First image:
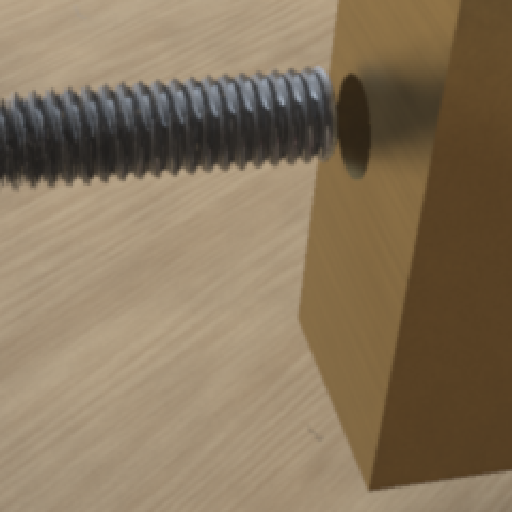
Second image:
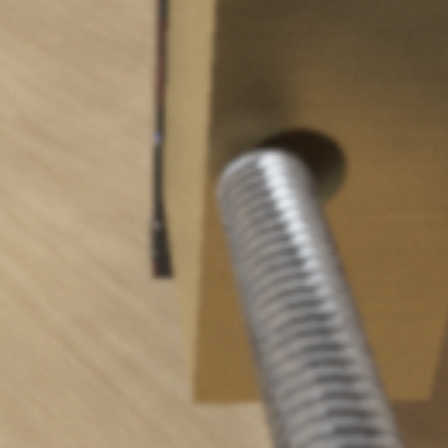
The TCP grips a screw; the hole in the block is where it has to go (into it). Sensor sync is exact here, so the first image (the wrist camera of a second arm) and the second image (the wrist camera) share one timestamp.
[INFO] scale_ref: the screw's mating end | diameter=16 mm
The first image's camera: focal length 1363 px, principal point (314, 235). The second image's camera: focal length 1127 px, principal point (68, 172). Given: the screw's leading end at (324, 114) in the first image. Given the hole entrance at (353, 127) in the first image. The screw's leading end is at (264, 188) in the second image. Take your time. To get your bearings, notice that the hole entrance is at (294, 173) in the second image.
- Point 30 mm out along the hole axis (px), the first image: (170, 139)
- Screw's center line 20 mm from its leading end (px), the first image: (205, 124)
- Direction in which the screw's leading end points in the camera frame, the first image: [0.95, -0.11, 0.28]
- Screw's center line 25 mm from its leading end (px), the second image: (293, 291)
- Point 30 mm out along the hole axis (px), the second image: (331, 292)
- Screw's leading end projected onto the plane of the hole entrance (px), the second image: (261, 176)
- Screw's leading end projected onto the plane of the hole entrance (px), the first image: (343, 112)
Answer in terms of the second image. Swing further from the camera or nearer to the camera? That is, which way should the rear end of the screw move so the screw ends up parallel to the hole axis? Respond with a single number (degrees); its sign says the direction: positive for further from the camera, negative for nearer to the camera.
-1.4
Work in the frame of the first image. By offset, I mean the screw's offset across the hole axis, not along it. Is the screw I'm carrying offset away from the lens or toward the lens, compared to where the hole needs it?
It's offset away from the lens.
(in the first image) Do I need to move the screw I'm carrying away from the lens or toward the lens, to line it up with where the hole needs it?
I need to move it toward the lens.
